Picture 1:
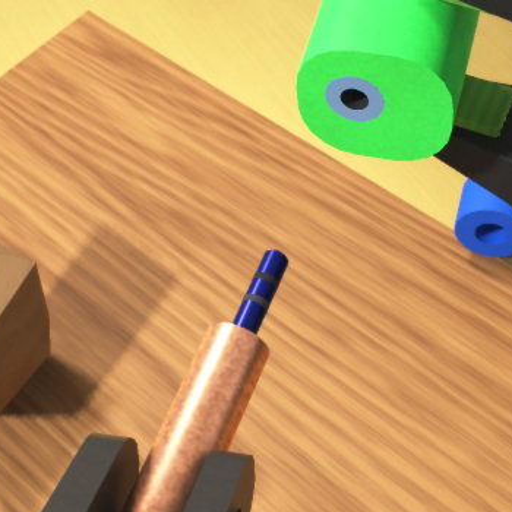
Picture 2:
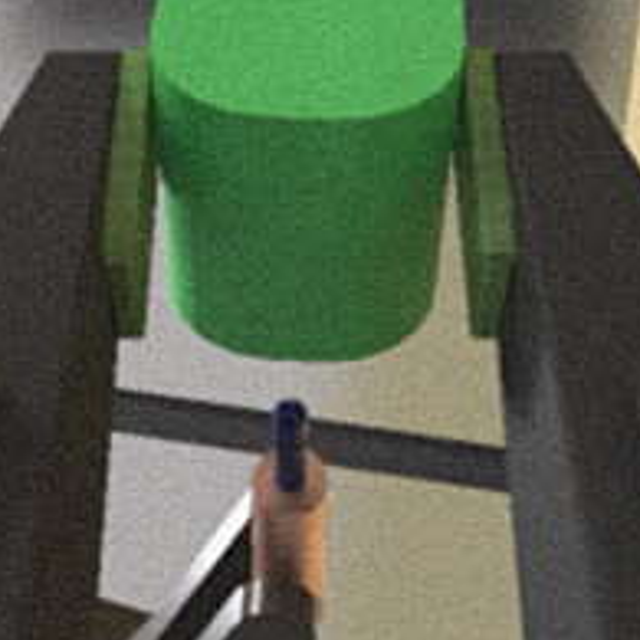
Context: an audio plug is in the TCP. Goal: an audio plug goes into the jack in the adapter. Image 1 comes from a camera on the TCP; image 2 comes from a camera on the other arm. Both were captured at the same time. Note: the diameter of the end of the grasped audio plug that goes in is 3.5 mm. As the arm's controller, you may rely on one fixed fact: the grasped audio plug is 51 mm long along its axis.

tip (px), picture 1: [278, 255]
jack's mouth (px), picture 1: [354, 99]
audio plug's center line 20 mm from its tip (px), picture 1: [220, 381]
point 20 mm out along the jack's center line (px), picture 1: [321, 207]
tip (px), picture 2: [290, 409]
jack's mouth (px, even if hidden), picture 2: [290, 228]
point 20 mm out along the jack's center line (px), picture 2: [288, 383]
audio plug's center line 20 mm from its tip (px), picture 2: [290, 508]
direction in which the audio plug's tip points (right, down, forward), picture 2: [0.00, -0.66, -0.75]
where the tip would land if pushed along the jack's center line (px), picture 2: [292, 197]
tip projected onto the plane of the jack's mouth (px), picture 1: [328, 95]
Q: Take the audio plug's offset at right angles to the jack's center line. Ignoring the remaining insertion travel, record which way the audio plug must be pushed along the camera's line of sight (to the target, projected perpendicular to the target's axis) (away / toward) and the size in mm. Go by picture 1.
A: Toward, 1.0 mm
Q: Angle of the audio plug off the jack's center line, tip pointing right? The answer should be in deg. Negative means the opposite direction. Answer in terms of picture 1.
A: 5.8
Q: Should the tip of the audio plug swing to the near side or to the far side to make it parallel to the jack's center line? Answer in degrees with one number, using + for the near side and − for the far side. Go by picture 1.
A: -1.4
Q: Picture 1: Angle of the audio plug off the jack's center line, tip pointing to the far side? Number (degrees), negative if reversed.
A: -1.4
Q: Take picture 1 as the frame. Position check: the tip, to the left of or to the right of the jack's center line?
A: left
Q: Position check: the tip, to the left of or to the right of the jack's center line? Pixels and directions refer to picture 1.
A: left
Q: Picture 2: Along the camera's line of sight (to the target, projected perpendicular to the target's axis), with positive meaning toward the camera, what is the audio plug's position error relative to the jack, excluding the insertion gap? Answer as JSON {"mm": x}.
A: {"mm": -3.8}
